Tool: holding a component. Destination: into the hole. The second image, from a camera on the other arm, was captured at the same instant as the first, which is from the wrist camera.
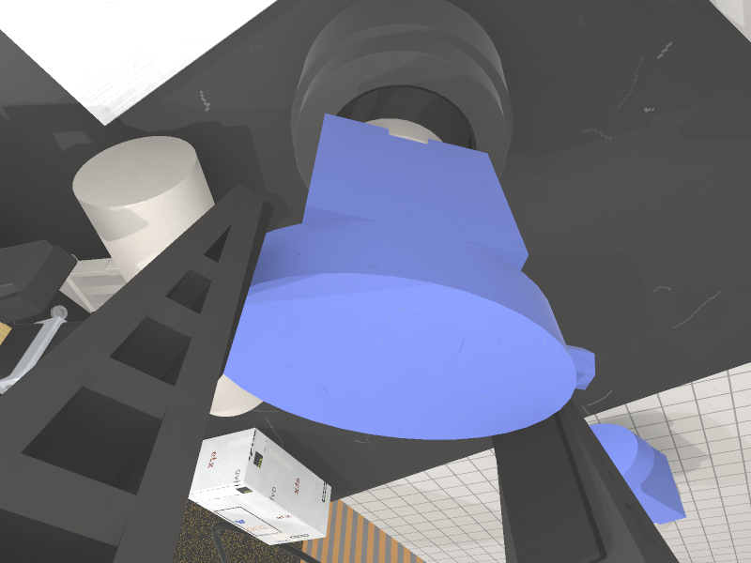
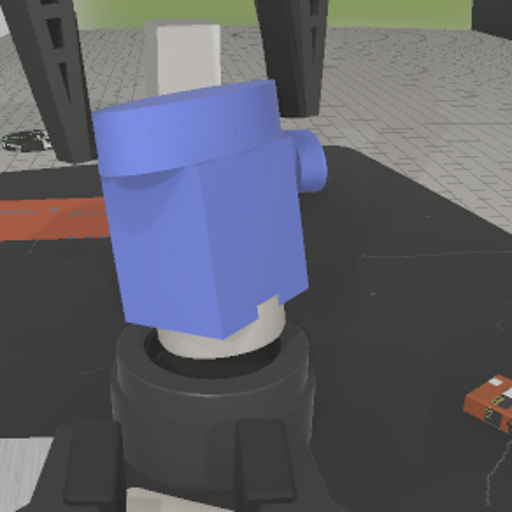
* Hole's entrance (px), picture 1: (399, 156)
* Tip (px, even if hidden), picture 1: (388, 183)
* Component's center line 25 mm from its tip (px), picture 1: (390, 242)
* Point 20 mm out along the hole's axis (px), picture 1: (397, 213)
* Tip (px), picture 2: (222, 333)
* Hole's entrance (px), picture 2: (212, 343)
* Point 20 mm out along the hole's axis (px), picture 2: (212, 269)
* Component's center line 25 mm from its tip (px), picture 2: (208, 233)
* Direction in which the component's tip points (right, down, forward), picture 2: [0.14, 0.97, 0.18]
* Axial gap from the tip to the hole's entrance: 4.8 mm
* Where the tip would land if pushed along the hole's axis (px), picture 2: (222, 350)
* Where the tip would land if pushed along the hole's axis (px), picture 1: (388, 170)
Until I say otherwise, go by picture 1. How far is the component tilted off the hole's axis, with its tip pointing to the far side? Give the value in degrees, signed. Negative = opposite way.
10
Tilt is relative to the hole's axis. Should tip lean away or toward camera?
toward
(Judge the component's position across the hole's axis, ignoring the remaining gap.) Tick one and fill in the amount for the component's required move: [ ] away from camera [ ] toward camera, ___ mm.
Toward camera, 3.8 mm
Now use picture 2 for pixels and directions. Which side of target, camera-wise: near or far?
Near.
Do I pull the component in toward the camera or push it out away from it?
Push it out away from the camera, 3.8 mm.
